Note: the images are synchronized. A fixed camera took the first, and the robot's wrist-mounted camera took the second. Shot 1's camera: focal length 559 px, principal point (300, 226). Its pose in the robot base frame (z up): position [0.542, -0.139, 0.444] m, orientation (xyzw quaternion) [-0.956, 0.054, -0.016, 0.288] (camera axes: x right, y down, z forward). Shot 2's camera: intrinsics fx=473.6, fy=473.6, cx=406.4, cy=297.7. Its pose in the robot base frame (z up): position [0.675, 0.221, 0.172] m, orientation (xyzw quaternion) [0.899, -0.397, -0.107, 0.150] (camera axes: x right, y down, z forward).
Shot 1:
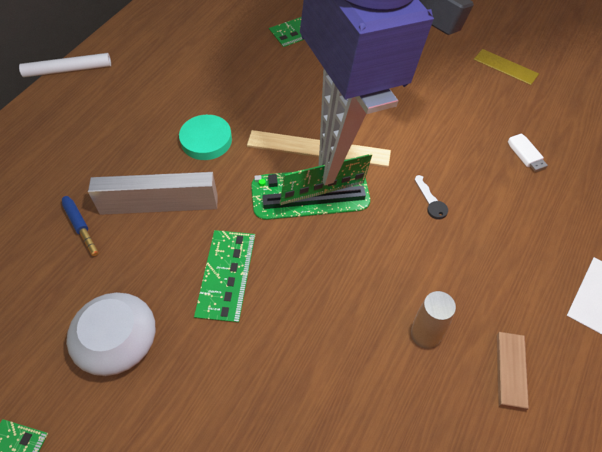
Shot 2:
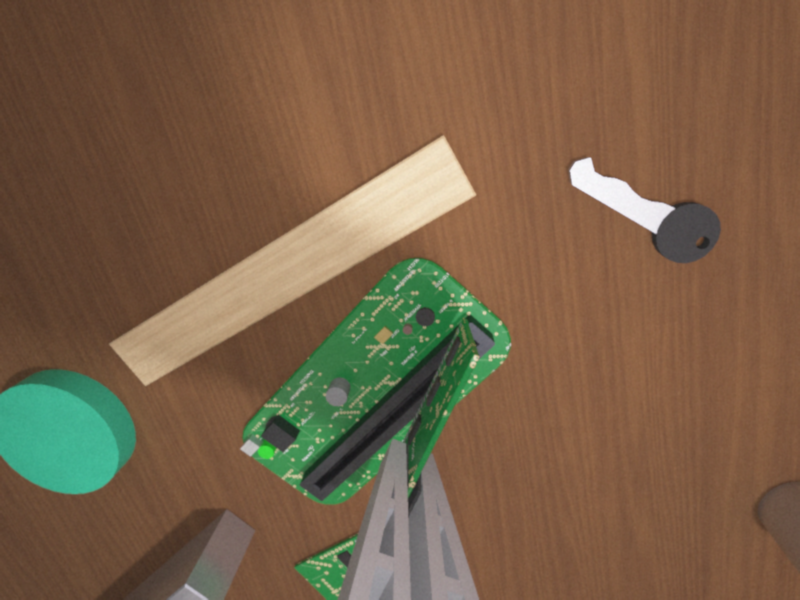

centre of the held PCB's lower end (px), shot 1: (322, 193)
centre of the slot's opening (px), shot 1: (314, 195)
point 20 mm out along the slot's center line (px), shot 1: (314, 181)
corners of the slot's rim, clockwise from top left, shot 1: (268, 198), (359, 189), (359, 192), (268, 200)
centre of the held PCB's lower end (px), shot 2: (411, 429)
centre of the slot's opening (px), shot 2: (389, 420)
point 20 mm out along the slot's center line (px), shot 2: (382, 457)
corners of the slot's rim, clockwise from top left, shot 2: (315, 484), (469, 340), (475, 345), (321, 488)
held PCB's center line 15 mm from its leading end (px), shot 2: (409, 451)
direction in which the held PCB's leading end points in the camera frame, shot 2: [0.04, -0.20, 0.98]
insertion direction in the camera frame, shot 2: [0.07, -0.35, 0.93]
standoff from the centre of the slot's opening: 7.8 mm
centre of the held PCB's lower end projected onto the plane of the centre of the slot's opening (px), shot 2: (412, 415)
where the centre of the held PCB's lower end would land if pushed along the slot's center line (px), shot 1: (322, 198)

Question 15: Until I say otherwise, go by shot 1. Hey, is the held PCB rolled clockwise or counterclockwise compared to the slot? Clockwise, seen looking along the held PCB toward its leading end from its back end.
counterclockwise

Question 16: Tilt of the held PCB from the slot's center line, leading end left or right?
left

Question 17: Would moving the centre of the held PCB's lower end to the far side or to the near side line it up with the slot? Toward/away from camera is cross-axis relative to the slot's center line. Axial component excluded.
far side

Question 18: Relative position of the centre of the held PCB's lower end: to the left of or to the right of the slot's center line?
right

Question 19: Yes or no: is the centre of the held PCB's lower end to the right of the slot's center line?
yes

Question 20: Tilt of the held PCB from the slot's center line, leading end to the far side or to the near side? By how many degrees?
6.2° to the near side

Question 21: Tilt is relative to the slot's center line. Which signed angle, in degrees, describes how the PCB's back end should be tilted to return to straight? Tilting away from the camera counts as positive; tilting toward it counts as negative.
-6.2°
